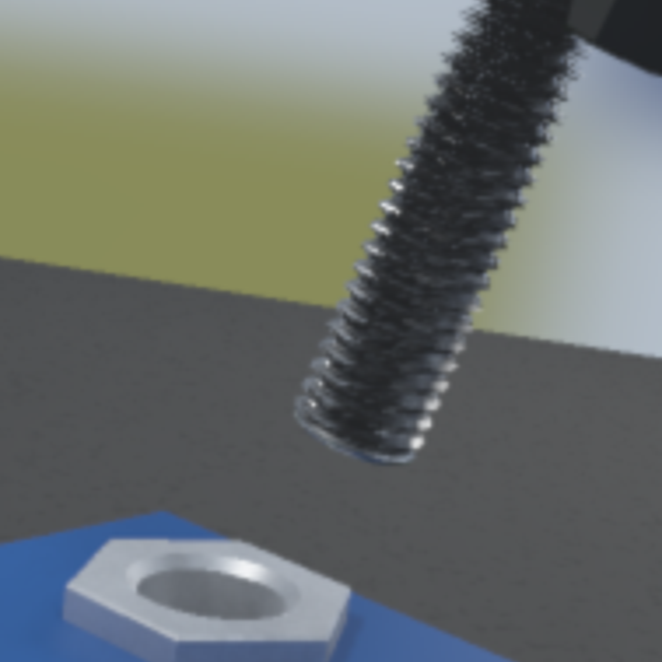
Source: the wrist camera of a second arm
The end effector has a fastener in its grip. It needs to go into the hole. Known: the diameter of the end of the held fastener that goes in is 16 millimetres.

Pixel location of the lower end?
(352, 437)
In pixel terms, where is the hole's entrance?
(213, 585)
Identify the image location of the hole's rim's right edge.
(288, 596)
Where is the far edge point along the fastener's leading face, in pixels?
(353, 419)
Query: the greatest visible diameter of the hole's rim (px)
151 px
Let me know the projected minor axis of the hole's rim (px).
53 px
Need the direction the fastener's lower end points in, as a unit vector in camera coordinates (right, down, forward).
[-0.37, 0.88, 0.29]
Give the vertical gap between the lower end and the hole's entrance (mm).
17 mm
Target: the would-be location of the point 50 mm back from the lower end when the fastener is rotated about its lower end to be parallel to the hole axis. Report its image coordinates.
(422, 10)
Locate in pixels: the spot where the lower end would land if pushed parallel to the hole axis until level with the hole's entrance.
(330, 569)
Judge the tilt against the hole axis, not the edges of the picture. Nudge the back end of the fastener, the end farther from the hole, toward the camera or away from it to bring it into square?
Away from it
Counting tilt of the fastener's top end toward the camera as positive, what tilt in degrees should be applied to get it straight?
-3°
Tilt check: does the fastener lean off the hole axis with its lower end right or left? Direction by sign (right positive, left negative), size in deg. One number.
-13
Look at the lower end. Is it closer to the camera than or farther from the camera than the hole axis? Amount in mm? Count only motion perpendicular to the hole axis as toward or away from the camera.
farther, 11 mm
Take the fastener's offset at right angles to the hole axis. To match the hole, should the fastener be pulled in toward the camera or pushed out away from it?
Pulled in
